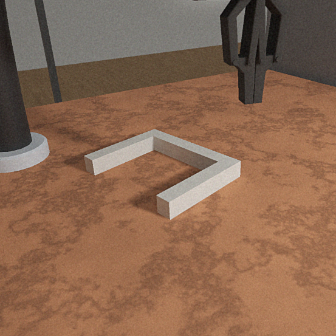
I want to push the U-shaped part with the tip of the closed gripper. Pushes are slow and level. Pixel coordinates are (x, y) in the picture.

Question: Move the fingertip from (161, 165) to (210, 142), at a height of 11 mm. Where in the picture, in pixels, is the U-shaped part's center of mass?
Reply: (170, 161)

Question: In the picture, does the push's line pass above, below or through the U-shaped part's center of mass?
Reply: Through it

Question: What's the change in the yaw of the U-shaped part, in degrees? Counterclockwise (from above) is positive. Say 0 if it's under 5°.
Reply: 0
